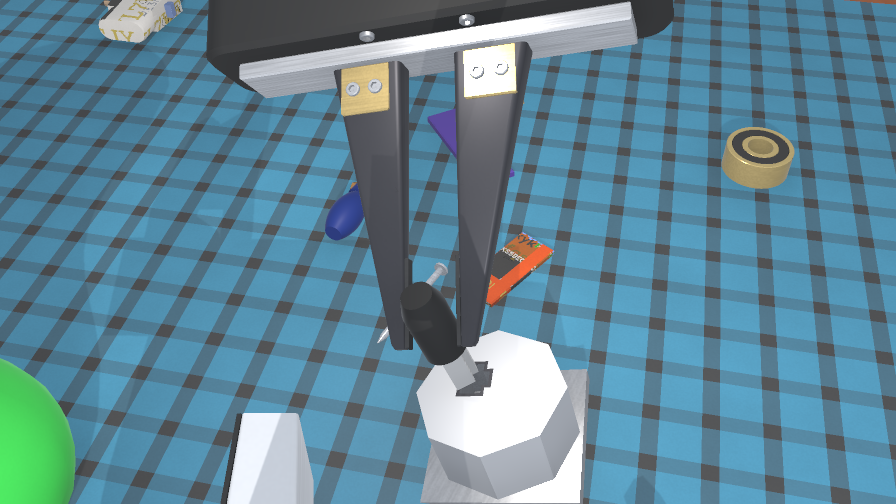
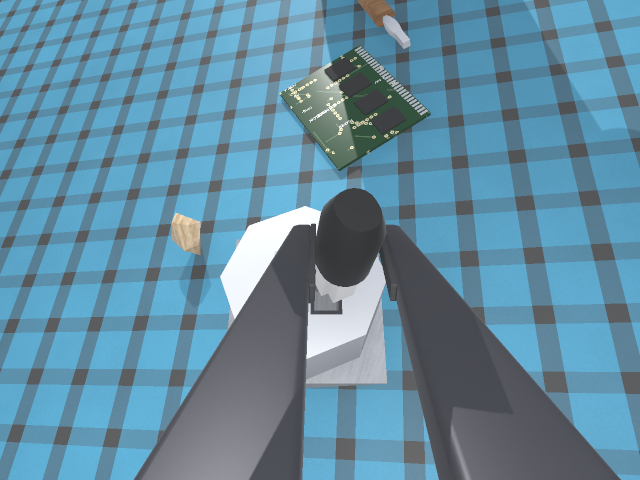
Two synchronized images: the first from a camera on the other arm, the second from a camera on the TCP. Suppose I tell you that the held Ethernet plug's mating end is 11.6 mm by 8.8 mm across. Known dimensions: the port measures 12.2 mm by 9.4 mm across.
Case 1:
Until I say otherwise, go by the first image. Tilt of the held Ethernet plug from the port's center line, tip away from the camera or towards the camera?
Towards
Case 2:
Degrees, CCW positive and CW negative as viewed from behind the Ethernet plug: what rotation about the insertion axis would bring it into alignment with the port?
-25.8°
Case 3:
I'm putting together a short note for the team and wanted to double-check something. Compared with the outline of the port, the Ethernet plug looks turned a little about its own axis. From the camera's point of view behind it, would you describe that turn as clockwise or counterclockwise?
Counterclockwise
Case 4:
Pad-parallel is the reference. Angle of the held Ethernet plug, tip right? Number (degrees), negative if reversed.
+6.1
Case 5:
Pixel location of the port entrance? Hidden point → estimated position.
(472, 378)
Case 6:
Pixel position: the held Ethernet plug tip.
(461, 374)
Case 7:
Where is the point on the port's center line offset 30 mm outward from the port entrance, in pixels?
(448, 320)
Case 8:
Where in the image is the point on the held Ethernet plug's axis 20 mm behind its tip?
(439, 336)
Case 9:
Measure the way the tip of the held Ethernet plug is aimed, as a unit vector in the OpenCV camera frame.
[0.36, 0.69, 0.63]
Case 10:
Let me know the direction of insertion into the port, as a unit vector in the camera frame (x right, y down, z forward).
[0.26, 0.71, 0.66]
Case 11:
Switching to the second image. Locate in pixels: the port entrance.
(326, 291)
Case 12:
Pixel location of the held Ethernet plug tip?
(334, 282)
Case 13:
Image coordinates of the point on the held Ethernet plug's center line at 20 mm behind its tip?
(344, 250)
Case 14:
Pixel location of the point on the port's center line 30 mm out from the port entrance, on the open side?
(327, 244)
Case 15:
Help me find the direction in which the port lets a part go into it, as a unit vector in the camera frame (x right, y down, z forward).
[0.00, 0.48, 0.88]
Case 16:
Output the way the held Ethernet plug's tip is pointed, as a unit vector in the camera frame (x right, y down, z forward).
[-0.11, 0.48, 0.87]
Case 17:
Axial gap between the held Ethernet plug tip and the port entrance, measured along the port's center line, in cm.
0.4 cm
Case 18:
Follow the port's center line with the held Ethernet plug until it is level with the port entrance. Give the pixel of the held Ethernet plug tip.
(333, 287)
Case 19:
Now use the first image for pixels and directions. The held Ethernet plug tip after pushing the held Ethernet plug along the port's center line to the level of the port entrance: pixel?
(464, 381)
